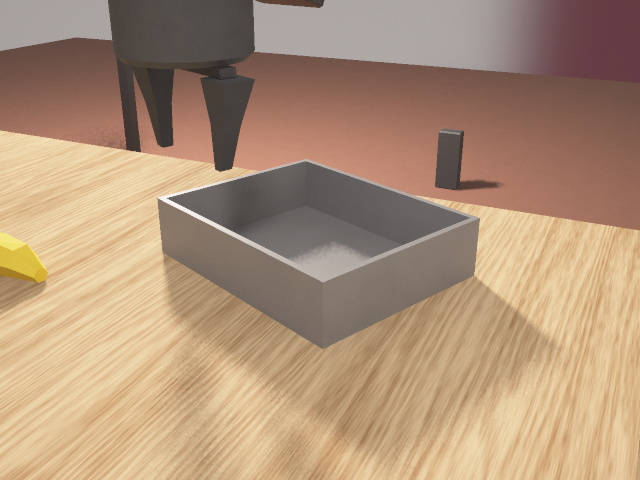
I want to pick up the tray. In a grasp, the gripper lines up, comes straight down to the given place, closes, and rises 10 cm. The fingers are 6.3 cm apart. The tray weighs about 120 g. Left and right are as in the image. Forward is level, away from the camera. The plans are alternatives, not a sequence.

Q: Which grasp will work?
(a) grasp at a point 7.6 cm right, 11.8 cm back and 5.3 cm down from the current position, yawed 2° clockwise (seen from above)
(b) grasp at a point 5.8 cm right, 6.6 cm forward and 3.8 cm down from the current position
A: (b)

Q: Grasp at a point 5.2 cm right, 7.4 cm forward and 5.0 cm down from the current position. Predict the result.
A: It's held firmly, and lifts cleanly.

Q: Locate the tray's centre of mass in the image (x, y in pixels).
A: [313, 245]

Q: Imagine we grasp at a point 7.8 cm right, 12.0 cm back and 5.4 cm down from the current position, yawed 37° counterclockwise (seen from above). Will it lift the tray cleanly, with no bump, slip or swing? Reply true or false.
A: false

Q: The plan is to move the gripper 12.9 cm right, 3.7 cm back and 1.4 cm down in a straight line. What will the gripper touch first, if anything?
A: Nothing

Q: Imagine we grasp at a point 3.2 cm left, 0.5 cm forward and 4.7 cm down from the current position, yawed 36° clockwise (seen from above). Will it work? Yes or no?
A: No

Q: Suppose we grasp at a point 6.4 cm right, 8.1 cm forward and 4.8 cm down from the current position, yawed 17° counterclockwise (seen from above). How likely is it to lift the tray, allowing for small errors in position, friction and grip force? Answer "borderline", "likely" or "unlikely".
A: unlikely

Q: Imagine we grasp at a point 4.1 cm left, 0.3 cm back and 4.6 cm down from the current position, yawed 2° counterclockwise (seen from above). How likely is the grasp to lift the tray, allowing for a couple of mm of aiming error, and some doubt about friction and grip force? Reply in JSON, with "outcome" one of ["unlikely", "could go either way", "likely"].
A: {"outcome": "unlikely"}

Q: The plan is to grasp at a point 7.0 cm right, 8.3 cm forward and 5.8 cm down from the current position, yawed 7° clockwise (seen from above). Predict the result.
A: A finger hits the tray on the way in.
